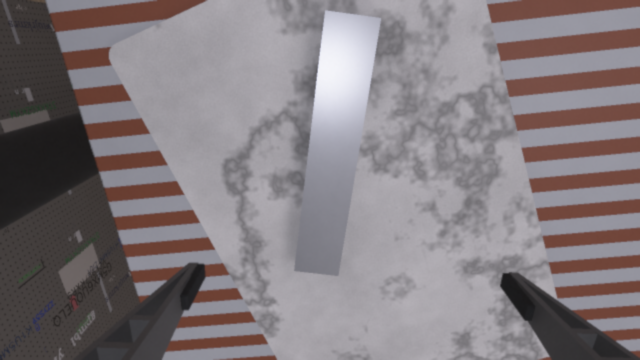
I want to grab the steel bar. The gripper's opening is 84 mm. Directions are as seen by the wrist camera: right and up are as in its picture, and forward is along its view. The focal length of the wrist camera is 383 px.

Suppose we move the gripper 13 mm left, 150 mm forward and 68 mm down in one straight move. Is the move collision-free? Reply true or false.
true

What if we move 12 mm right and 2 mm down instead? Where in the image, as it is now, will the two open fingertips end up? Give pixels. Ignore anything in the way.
(246, 278) and (541, 287)

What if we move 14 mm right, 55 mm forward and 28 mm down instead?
(275, 306) and (471, 312)

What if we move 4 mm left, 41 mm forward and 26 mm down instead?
(225, 312) and (439, 318)

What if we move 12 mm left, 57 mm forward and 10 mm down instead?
(216, 261) and (409, 267)

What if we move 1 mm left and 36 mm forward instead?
(230, 247) and (451, 254)

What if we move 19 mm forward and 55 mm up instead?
(222, 92) and (473, 99)

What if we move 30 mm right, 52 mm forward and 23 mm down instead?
(313, 295) and (513, 301)

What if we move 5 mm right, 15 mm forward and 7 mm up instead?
(236, 238) and (495, 246)
